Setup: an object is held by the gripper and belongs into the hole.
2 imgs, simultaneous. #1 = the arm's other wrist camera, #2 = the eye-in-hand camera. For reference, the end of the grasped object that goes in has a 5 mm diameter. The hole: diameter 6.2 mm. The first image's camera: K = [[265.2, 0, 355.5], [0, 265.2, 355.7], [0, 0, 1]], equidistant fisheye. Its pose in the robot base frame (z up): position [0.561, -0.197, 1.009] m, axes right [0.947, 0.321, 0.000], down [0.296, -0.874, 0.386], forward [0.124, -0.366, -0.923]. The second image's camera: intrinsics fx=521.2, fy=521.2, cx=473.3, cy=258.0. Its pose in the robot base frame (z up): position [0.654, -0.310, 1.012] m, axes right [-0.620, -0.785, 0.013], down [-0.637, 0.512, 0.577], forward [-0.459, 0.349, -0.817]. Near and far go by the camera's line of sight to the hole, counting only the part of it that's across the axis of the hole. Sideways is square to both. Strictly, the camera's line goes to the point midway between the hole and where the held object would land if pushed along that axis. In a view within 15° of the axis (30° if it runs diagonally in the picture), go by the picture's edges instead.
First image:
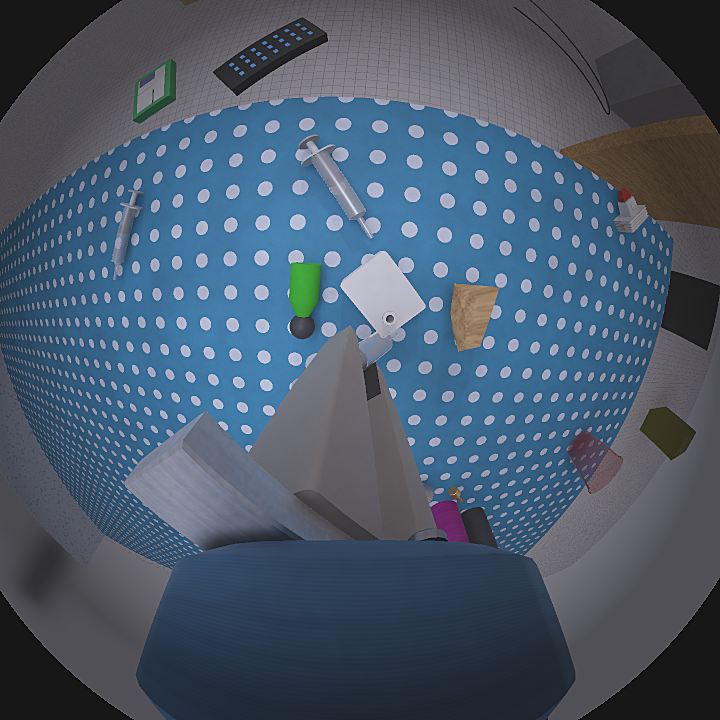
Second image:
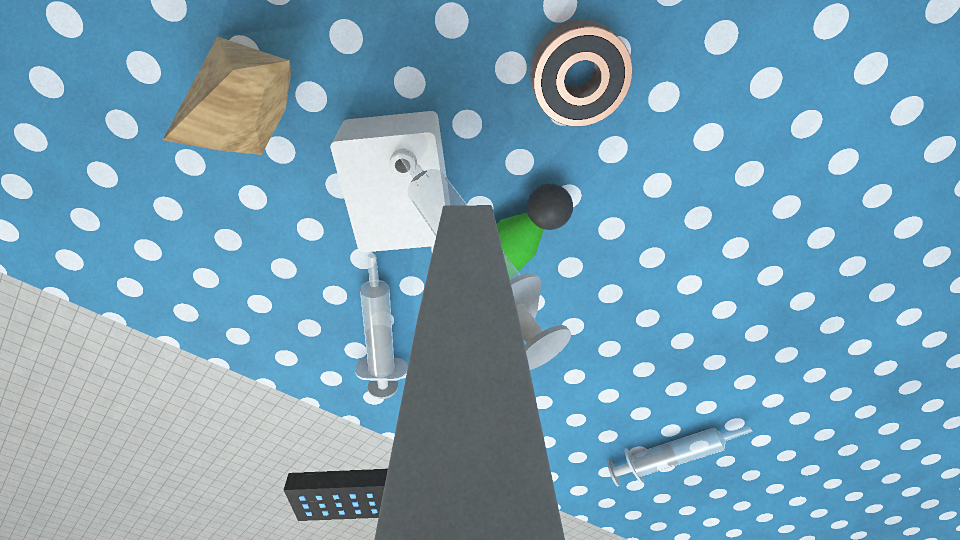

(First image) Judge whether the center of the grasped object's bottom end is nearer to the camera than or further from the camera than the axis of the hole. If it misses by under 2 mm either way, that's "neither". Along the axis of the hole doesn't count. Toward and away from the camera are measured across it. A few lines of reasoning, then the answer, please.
The first image: tip at (395, 331), hole at (390, 318)
The second image: tip at (402, 152), hole at (402, 165)
Let g be the gap along the axis, d the offset away from the first image's camera, and s the offset to the right in the first image
s ≈ -0.4 mm
In the first image it looks 10.0 mm out along the axis: 0.28 g + 0.96 d = 10.0
In the second image it looks -4.8 mm out along the axis: 0.44 g - 0.89 d + 0.15 s = -4.8
Solving: g = 6.5 mm, d = 8.5 mm
Answer: Further
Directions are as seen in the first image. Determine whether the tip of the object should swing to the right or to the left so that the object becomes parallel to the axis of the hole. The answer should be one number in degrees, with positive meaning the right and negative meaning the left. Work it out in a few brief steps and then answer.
Tip at (395, 331)
30 mm back along its center line: (375, 346)
If it were straight, that would be at (402, 346)
The difference has a component of 24.2 px to the left
At about 1.61 px/mm, that's 24.2 / 1.61 = 15.0 mm
Its back end leans asin(15.0 / 30) = 30° that way, so its tip points to the right
Answer: -30
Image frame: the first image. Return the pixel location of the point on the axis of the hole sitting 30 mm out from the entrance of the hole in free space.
(395, 331)
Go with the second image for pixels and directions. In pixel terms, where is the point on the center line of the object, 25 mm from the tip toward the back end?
(432, 193)
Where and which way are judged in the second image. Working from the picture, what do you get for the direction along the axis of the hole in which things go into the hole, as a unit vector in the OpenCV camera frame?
[-0.01, -0.58, 0.82]
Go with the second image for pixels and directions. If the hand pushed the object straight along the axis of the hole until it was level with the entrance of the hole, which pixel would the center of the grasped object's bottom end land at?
(404, 145)
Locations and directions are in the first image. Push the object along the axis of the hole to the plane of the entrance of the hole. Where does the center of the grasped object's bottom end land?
(394, 329)
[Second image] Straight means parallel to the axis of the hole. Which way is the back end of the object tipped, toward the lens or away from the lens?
Away from the lens
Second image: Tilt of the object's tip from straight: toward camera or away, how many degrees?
Toward, 7°
